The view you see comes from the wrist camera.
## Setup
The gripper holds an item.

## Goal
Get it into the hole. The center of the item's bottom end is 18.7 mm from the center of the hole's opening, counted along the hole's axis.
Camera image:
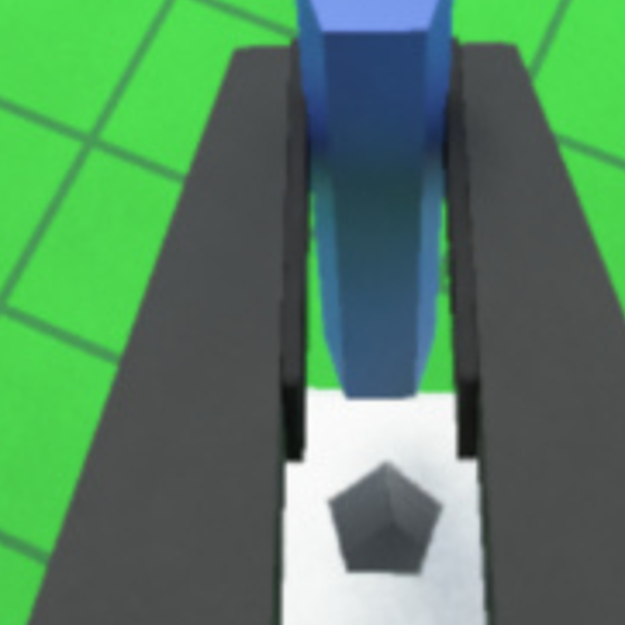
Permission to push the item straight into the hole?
No. Turn the item 3° clockwise, as seen from its tail end. Move the item 7.5 mm down in the image. Then push it straight in.
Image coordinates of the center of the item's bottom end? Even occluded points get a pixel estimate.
[379, 353]
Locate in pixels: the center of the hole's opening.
[384, 522]
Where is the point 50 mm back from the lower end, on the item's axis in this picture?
[374, 16]
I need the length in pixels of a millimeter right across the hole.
12.9
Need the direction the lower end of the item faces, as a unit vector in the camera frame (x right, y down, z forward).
[0.00, 0.52, 0.85]
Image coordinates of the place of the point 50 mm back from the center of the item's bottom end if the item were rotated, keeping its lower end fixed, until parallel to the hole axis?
[352, 39]
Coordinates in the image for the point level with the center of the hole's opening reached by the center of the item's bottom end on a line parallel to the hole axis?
[386, 427]
